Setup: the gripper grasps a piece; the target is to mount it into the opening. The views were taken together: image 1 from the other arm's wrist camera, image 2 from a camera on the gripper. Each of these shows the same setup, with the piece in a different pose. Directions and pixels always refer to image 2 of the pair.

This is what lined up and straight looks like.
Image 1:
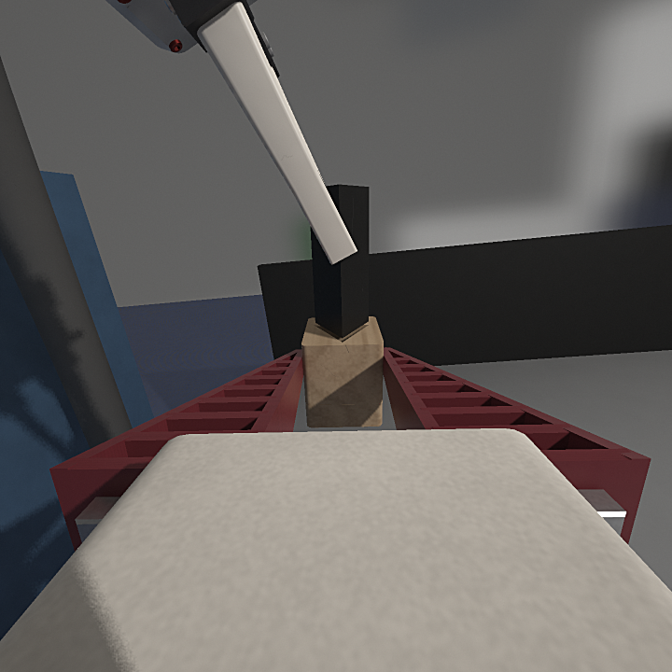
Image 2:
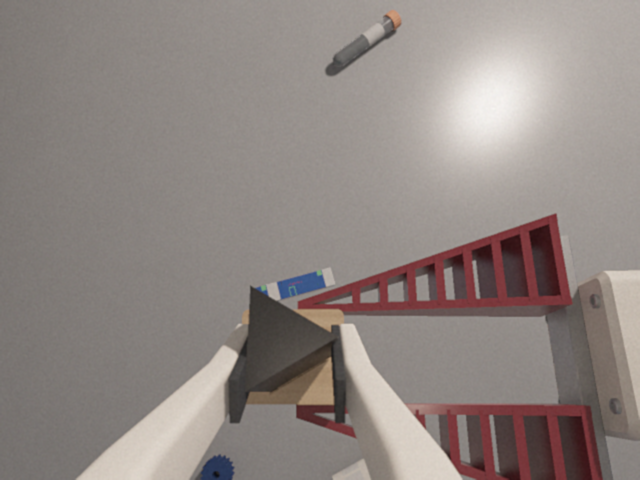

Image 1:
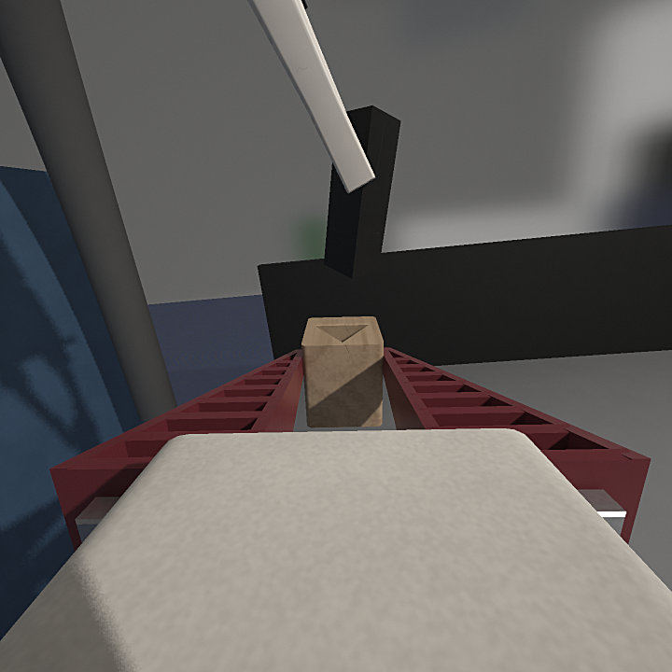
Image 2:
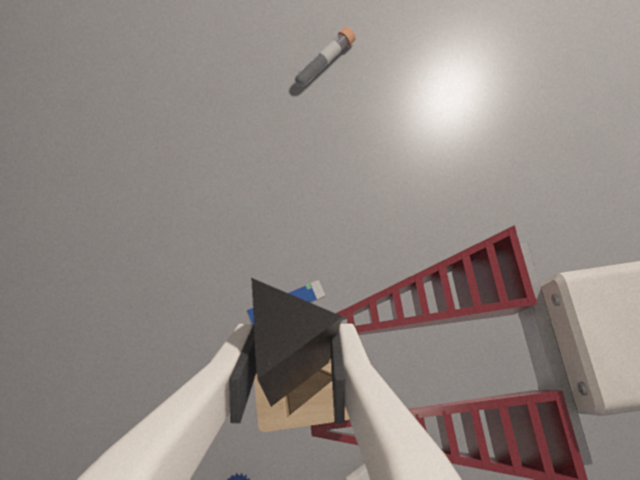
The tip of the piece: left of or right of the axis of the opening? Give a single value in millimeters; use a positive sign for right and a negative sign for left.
-3.6
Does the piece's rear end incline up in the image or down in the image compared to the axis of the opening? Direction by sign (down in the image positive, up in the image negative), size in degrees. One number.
-7.6

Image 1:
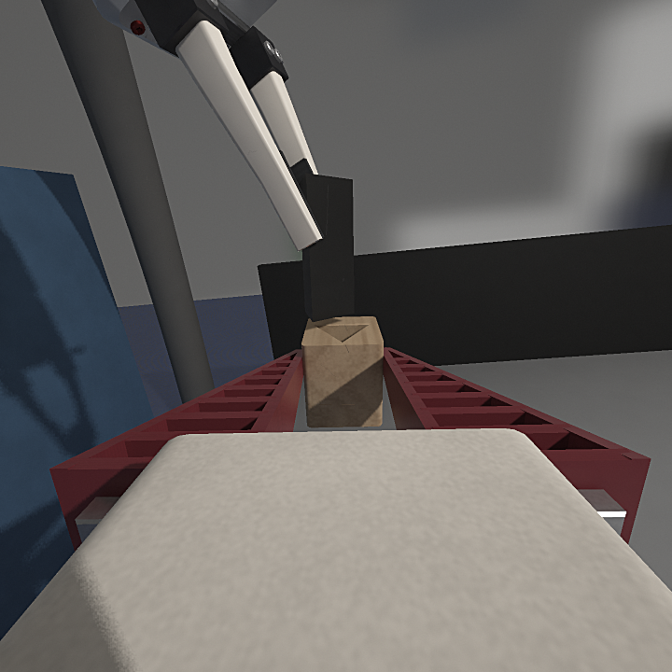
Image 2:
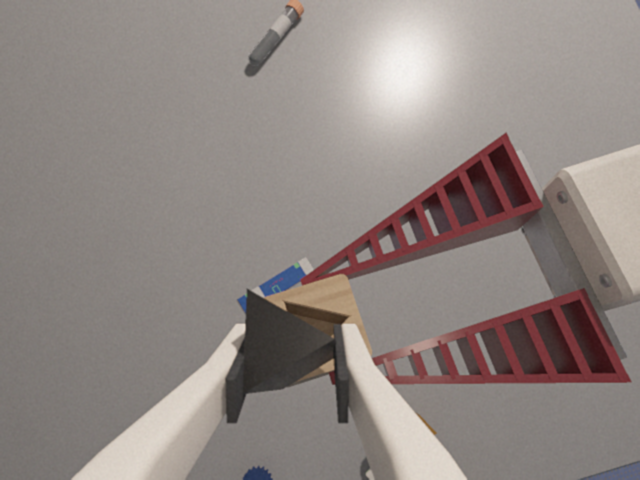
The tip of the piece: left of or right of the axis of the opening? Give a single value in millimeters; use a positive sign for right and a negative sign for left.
-3.0
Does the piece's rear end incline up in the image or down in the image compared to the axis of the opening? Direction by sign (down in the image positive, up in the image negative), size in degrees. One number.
1.4

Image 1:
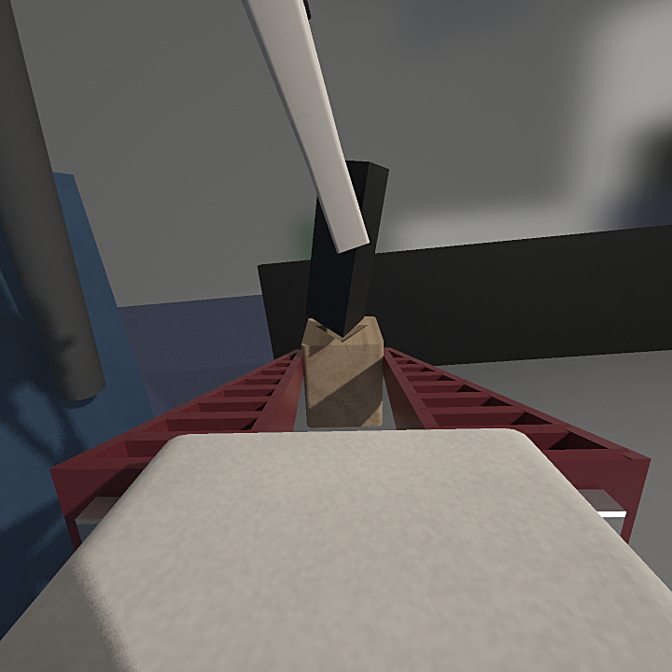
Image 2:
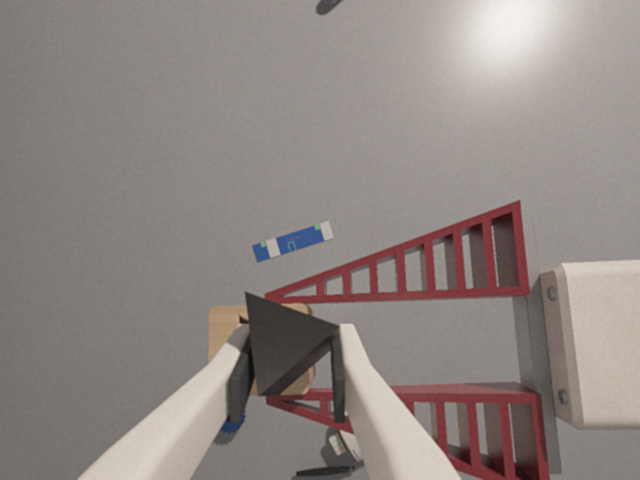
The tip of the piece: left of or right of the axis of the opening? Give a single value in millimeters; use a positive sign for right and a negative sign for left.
14.8
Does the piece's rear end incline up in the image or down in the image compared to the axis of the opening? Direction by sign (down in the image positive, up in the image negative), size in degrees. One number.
-9.1
